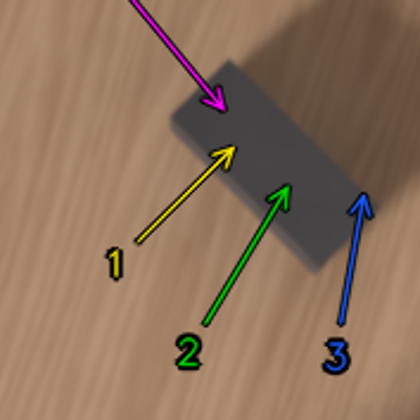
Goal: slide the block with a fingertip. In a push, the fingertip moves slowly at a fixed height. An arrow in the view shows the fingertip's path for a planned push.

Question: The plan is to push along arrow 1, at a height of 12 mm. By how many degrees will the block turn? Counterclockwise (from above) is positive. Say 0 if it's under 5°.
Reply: -25
